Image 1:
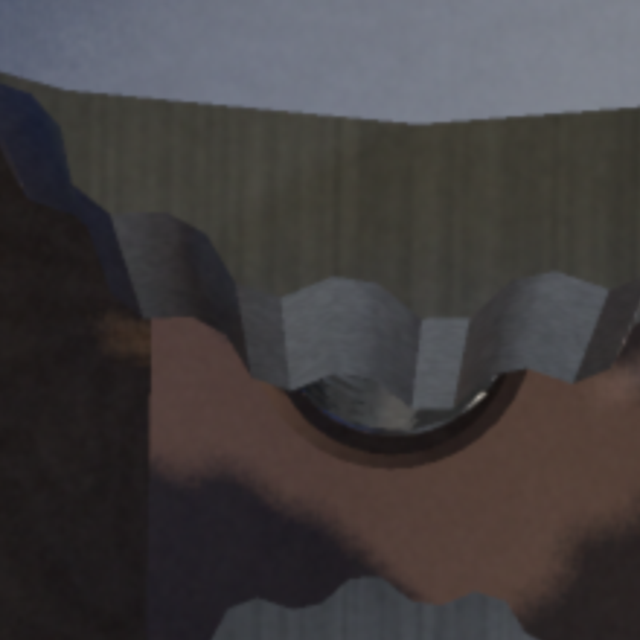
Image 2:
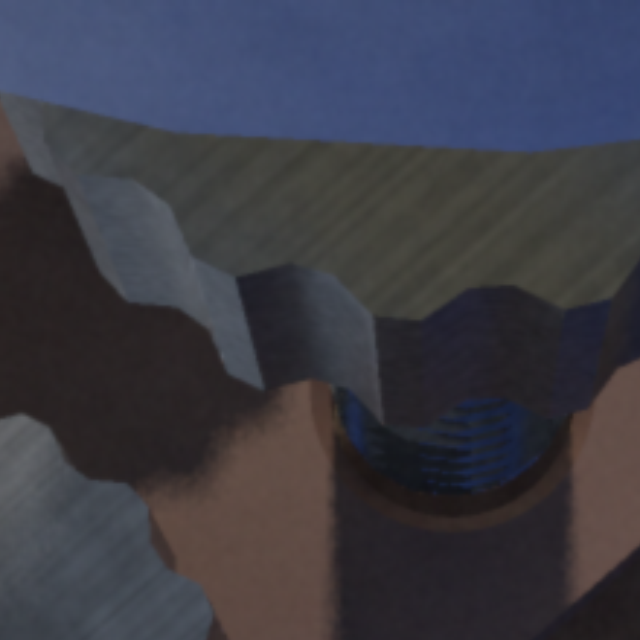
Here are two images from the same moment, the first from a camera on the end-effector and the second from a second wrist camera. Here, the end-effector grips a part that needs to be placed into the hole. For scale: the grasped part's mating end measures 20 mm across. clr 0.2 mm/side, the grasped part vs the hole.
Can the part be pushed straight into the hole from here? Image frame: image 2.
Yes. It's lined up and straight, so guide it straight in.
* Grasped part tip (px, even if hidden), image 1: (393, 320)
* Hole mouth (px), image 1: (391, 326)
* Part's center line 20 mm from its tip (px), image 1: (399, 232)
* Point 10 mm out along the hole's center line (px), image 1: (391, 284)
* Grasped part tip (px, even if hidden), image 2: (451, 382)
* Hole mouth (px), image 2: (452, 389)
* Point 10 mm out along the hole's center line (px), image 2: (454, 348)
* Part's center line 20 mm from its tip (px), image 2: (452, 286)
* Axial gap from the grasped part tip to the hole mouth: 1.5 mm
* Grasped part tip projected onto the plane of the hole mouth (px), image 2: (451, 387)
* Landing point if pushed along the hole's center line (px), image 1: (393, 326)
